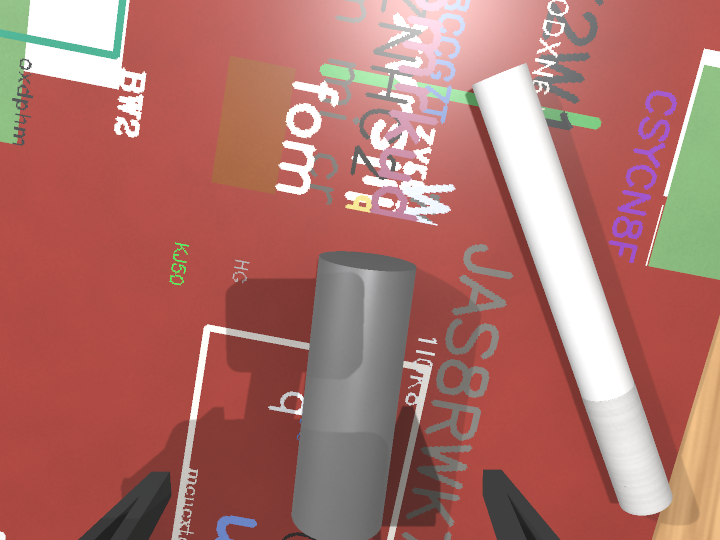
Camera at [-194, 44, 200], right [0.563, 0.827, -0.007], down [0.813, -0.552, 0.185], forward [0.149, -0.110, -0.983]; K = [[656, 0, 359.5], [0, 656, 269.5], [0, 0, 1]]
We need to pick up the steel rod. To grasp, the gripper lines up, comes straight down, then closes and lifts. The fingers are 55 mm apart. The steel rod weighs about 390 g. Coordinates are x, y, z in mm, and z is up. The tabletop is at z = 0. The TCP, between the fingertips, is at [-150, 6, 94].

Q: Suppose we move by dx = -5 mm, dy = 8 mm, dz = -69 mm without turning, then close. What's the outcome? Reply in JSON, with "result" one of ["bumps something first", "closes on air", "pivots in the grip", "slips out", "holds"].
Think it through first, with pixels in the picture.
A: Open fingertips: [256, 328] and [454, 327]
Their height above the table: 24 mm
Way in: clear.
The fingers overlap it by 4 mm from their tips.
They meet a corner or a slope.
That's too steep for friction to hold.
Answer: {"result": "slips out"}
